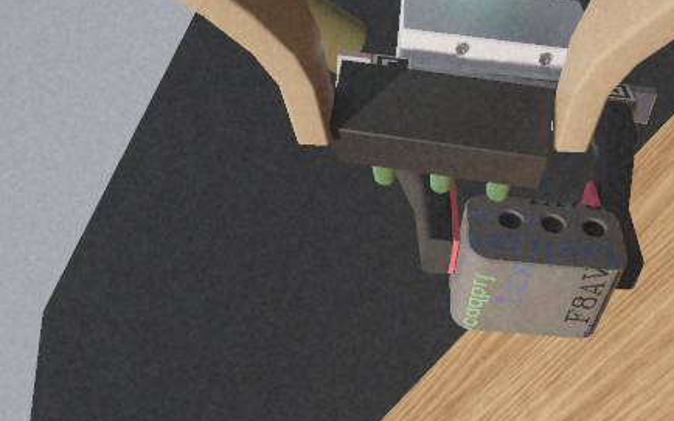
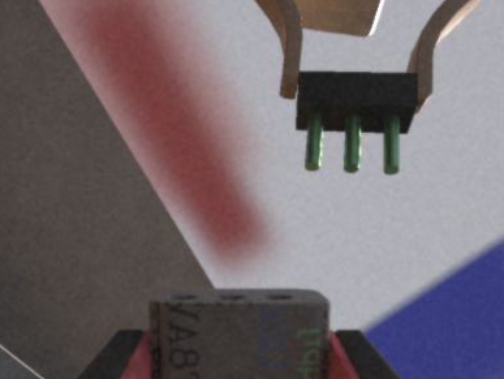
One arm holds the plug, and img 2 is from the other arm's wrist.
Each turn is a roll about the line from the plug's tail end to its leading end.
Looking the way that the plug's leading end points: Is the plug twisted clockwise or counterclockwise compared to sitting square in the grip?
Clockwise

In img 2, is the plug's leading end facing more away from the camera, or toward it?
Toward
